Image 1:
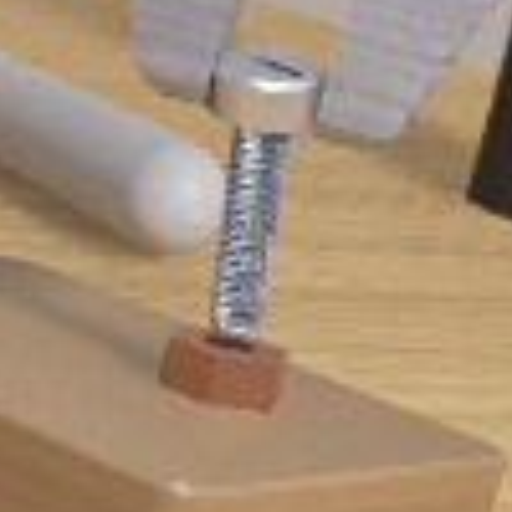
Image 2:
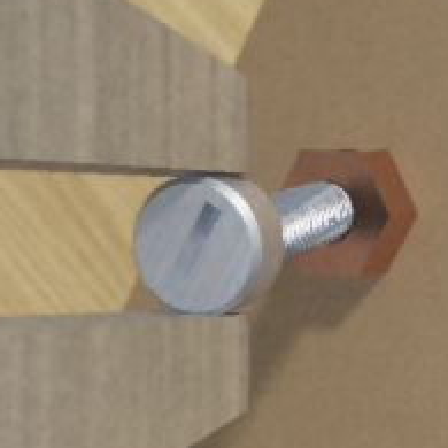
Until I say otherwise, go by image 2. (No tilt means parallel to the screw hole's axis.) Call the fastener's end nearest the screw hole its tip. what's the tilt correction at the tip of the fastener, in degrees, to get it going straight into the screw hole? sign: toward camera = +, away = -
+13.0°
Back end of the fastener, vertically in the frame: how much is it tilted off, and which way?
4.6°, down
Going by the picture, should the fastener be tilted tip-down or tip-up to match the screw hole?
tip-down
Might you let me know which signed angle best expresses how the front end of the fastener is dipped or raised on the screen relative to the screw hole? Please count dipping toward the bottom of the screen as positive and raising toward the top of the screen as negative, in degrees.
-4.6°
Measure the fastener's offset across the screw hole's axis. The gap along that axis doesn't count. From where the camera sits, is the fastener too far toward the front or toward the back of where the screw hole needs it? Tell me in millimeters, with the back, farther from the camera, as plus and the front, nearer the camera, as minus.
-1 mm
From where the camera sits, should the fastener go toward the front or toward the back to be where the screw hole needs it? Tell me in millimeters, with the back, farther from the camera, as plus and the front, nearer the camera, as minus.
+1 mm
